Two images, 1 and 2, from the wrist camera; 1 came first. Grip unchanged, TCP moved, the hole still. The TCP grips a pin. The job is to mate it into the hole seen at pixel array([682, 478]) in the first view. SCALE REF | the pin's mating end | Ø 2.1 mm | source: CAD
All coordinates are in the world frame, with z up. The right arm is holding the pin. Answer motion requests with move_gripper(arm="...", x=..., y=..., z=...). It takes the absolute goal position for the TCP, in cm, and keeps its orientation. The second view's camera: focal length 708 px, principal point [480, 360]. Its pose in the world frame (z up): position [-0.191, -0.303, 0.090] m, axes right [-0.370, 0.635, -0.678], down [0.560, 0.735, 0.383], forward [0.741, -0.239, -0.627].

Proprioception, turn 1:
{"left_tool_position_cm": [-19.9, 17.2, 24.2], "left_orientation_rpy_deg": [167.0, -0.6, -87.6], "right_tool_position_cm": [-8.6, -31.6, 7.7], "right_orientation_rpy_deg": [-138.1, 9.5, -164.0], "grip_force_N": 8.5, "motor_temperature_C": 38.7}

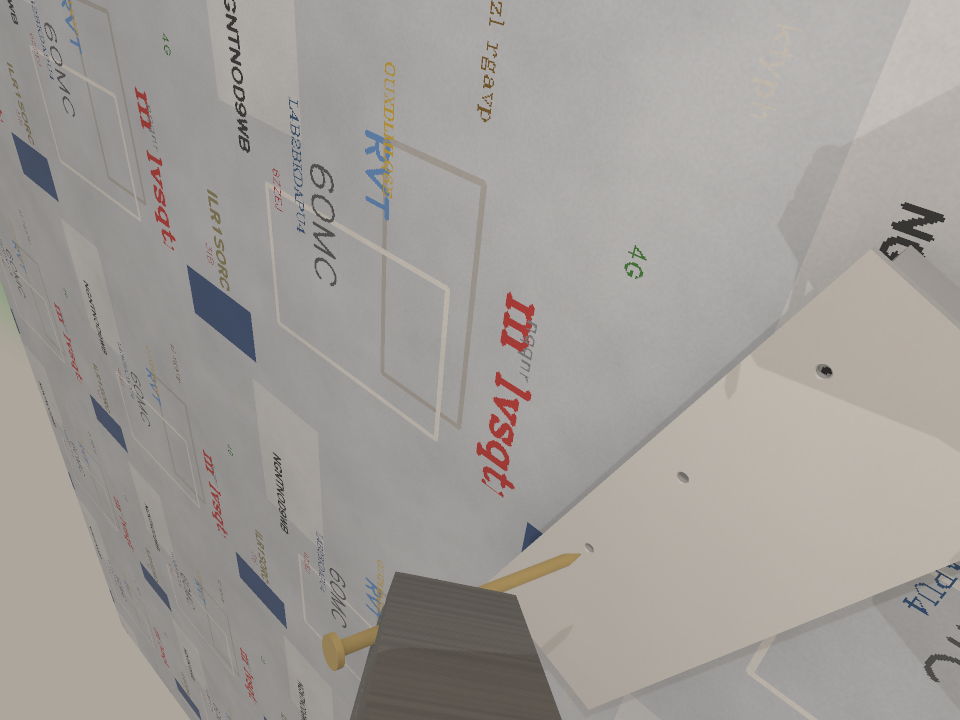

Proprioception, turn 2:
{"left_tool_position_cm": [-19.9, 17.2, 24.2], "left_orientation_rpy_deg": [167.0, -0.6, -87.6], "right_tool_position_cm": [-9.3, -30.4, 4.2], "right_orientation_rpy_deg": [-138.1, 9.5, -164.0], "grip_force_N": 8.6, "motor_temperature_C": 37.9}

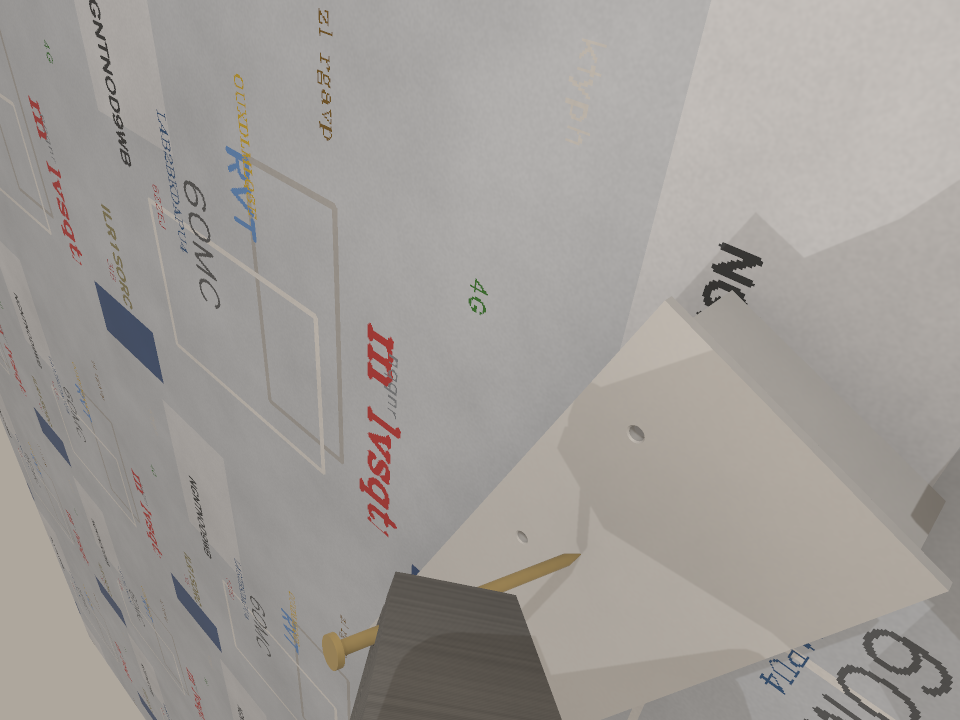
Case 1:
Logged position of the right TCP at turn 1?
[-8.6, -31.6, 7.7]
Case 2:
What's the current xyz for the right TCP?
[-9.3, -30.4, 4.2]
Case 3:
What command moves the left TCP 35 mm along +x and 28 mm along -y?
move_gripper(arm="left", x=-16.4, y=14.4, z=24.2)
